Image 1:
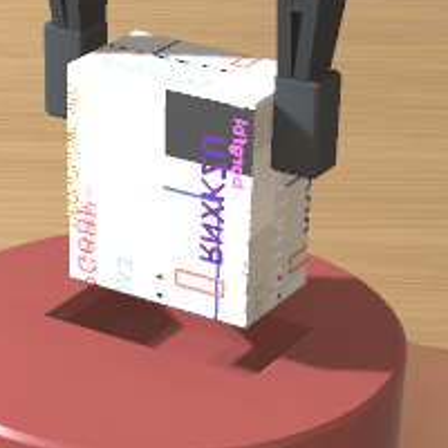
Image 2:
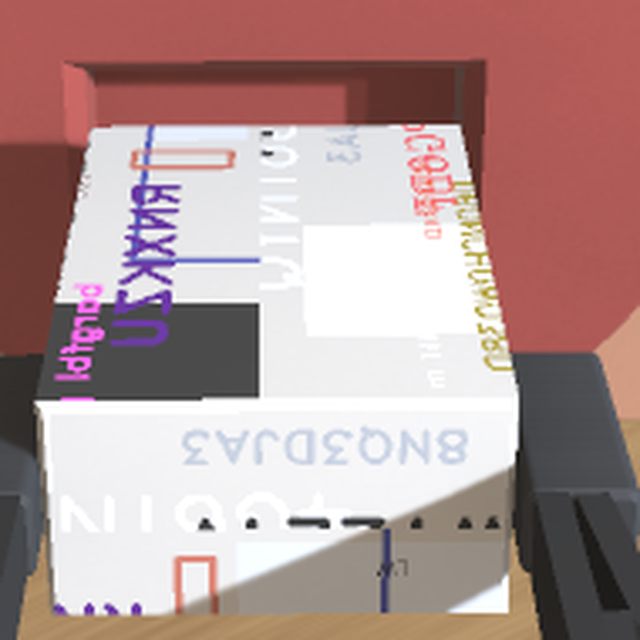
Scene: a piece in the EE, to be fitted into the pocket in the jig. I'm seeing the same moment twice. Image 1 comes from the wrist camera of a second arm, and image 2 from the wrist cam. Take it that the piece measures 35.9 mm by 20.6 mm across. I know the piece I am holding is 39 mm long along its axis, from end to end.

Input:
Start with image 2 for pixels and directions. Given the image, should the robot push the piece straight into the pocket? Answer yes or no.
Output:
Yes. It's lined up and straight, so slide it straight in.
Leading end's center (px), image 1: [187, 282]
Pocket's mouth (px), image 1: [187, 316]
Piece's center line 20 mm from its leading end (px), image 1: [189, 176]
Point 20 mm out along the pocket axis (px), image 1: [190, 212]
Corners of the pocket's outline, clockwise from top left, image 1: [59, 313], [132, 266], [316, 318], [248, 371]
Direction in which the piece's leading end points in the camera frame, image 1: [-0.01, 0.84, 0.54]
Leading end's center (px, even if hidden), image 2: [276, 213]
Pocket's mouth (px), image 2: [275, 179]
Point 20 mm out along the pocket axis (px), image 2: [276, 301]
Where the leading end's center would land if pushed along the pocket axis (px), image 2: [275, 175]
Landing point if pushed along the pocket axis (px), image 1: [186, 317]
